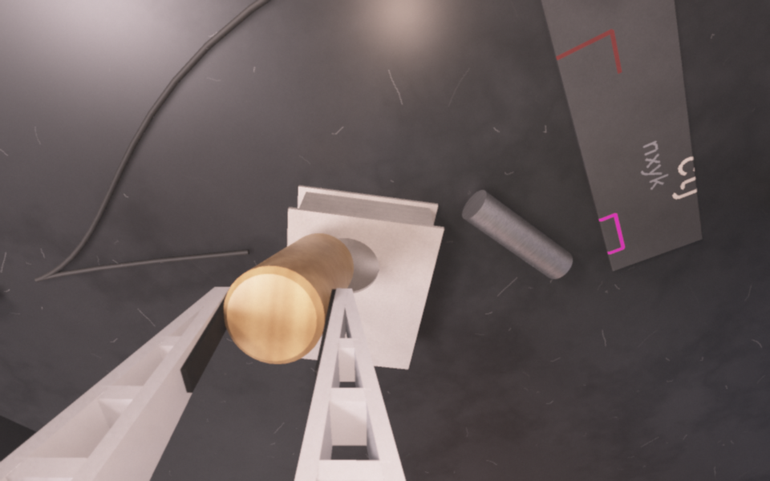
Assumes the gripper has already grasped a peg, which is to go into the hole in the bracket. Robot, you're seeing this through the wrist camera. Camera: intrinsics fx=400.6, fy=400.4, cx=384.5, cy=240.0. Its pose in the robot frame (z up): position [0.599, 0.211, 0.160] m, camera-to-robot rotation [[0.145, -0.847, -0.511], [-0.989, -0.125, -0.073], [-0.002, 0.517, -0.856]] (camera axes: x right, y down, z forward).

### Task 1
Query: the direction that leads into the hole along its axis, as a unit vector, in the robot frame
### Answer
[0.00, 0.00, -1.00]
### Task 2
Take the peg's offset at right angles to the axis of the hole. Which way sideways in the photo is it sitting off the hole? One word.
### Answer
left
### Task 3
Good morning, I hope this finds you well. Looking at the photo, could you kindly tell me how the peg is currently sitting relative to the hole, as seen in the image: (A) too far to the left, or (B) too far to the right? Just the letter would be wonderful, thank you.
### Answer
A
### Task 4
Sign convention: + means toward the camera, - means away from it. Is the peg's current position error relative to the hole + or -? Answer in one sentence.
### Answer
The error is +.
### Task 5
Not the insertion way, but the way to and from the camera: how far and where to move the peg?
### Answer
1.8 mm farther from the camera
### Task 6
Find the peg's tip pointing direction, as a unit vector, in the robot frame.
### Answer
[-0.35, -0.11, -0.93]
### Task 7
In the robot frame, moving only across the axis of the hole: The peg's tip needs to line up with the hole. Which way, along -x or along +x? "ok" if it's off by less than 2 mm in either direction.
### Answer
-x
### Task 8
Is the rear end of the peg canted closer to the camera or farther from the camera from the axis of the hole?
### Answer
Closer
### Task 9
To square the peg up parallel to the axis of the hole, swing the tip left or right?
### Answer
Left
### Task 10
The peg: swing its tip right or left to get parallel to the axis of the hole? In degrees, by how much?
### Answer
Left, 8°
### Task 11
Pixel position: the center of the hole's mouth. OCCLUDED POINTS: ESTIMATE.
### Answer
[344, 267]
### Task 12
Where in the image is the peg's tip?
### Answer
[320, 265]
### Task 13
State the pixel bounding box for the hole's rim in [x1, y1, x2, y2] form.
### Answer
[310, 237, 378, 294]
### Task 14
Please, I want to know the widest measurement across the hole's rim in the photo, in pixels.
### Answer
68 px
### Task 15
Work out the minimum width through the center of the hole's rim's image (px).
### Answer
55 px
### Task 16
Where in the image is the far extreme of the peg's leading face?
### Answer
[314, 293]
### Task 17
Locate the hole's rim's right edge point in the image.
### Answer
[378, 273]
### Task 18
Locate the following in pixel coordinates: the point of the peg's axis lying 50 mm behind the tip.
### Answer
[285, 303]
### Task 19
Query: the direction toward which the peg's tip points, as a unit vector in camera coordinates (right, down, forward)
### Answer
[0.06, -0.17, 0.98]
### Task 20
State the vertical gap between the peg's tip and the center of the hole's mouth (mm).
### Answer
4.8 mm
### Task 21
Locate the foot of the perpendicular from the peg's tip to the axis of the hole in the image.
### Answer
[343, 273]
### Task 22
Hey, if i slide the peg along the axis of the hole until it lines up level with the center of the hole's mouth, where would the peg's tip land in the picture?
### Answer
[322, 259]
